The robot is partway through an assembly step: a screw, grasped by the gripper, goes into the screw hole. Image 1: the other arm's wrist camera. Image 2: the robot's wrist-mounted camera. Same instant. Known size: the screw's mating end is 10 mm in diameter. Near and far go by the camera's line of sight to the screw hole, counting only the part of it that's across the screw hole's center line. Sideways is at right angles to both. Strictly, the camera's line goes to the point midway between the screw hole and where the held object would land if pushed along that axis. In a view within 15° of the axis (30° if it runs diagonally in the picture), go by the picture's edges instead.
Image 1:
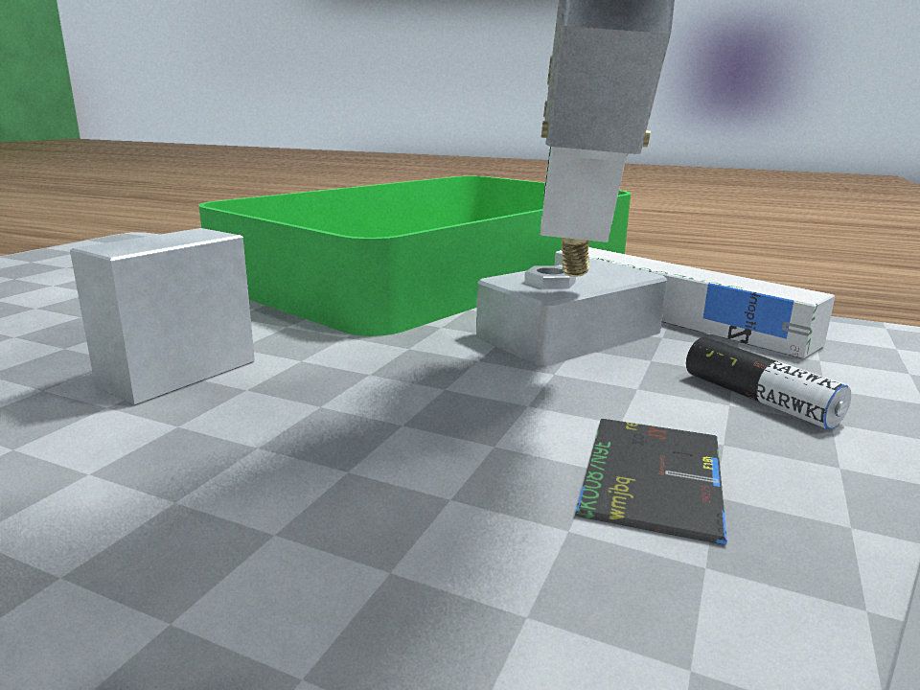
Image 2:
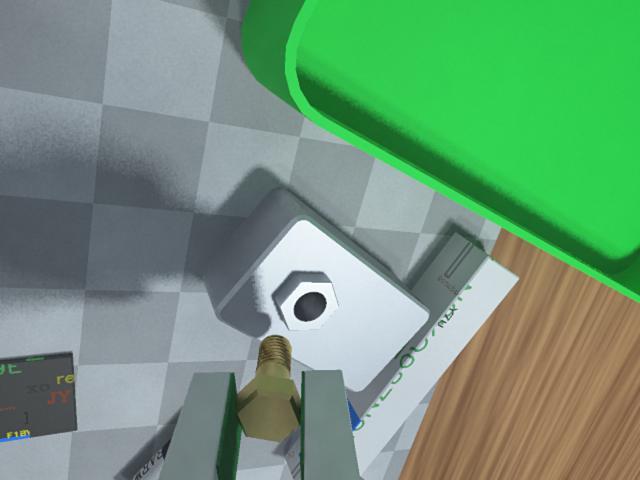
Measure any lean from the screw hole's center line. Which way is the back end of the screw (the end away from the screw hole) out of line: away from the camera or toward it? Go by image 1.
Toward it

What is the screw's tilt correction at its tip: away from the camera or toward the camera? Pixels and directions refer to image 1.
The tip needs 20° toward the camera.

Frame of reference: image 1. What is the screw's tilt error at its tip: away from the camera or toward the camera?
The tip is off by 20° away from the camera.

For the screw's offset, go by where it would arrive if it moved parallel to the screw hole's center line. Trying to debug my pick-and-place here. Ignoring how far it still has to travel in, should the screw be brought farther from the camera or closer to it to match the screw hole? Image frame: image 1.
Farther

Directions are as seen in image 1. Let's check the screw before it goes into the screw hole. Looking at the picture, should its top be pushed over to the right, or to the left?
Right

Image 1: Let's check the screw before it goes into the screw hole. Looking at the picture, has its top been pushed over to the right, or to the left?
Left

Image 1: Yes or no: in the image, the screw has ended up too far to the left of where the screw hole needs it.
No

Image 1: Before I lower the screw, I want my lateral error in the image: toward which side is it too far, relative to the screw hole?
The right.

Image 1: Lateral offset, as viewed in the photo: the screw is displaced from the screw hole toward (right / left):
Right
